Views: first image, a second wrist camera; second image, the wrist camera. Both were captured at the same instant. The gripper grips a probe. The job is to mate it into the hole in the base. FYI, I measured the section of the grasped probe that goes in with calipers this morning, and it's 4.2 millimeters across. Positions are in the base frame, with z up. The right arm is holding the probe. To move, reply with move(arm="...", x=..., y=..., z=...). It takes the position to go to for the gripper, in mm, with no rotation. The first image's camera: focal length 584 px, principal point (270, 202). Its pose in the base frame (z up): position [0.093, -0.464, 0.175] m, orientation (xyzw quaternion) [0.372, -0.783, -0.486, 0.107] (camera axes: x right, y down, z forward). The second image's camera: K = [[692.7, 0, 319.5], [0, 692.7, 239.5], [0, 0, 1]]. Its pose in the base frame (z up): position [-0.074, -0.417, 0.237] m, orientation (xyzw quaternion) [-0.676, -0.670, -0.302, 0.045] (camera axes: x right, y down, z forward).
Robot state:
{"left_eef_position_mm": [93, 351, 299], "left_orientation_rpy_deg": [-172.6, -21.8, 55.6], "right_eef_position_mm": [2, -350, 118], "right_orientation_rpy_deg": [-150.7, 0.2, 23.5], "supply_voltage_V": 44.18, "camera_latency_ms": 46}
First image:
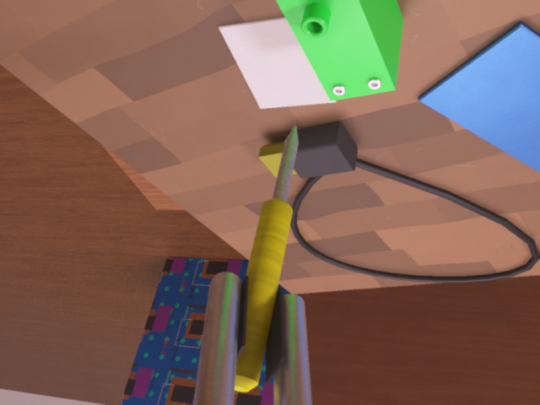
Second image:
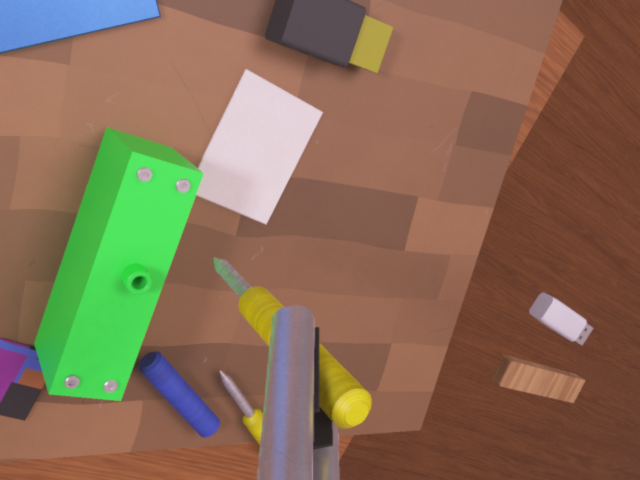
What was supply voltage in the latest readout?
44.18 V
